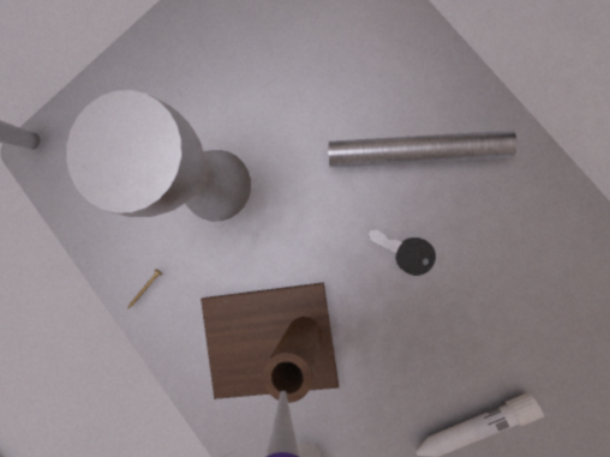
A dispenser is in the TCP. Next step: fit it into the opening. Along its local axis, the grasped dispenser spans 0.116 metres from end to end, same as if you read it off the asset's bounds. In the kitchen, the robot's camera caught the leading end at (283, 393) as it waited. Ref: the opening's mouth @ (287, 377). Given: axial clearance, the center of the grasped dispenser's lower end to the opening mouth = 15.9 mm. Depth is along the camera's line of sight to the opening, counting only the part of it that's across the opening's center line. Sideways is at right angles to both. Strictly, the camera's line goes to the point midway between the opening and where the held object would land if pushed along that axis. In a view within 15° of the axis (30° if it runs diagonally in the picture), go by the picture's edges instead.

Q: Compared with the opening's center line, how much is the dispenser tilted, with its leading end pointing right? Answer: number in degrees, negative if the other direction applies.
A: -8
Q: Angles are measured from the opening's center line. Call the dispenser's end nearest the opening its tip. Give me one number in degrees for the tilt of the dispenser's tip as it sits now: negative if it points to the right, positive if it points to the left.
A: +8°
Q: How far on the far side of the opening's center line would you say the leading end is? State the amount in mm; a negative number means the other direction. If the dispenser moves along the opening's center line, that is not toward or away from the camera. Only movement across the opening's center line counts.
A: 0.0
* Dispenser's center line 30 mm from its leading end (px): (282, 434)
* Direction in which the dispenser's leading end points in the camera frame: [0.00, 0.00, 1.00]
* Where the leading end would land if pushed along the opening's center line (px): (288, 378)
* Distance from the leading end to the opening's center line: 0.9 mm
